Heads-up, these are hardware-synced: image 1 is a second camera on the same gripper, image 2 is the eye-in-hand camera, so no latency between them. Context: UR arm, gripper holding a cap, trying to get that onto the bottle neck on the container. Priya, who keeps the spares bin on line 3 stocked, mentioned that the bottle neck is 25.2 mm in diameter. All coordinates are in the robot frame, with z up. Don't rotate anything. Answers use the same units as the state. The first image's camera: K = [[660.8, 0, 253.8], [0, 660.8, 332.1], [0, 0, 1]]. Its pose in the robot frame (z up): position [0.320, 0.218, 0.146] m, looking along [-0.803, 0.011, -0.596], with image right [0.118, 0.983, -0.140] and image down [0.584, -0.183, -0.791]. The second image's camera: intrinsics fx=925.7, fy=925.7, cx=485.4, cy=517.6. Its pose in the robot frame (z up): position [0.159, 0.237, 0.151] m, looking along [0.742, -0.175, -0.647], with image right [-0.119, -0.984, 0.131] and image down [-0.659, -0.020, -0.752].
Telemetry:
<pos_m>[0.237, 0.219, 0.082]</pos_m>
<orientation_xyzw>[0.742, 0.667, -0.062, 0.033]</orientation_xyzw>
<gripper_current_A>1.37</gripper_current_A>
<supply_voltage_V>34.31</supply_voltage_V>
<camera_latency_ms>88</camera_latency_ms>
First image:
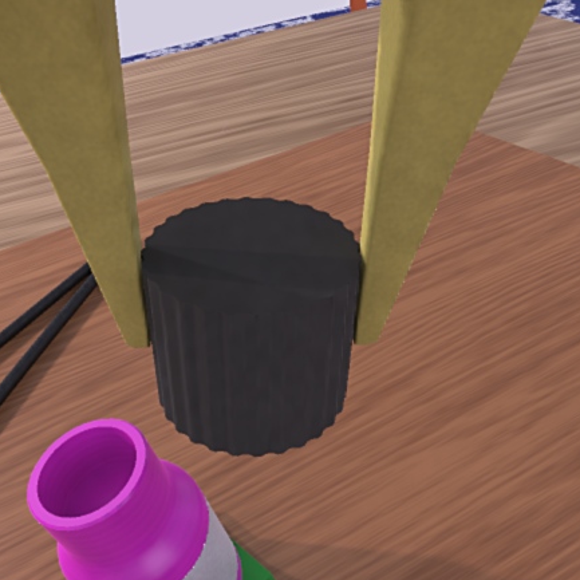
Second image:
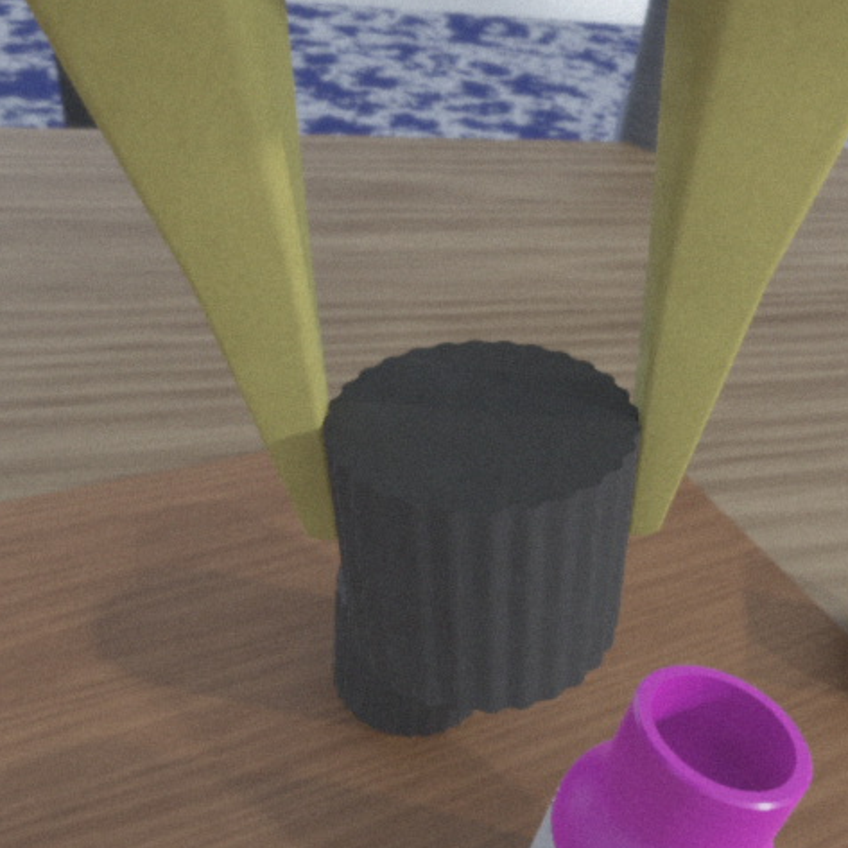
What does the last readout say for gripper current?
1.37 A
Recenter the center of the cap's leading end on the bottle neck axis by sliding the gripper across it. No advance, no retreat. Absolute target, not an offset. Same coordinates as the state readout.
[0.233, 0.182, 0.077]
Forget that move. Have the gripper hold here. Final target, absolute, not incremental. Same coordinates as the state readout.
[0.237, 0.219, 0.082]
